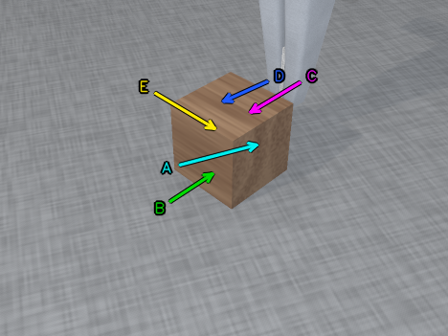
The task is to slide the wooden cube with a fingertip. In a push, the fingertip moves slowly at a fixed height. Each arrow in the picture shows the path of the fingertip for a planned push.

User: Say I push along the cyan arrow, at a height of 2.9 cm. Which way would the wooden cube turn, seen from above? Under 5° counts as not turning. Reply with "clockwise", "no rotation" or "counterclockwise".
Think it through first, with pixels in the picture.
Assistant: The push goes from [180, 164] to [256, 144].
In the picture, it goes mostly right.
The center of mass is at [231, 138]. Projected to the push's height, it's at [231, 129].
The push's line passes below the center of mass.
Pushing right, below the center of mass, turns it counterclockwise.
Answer: counterclockwise
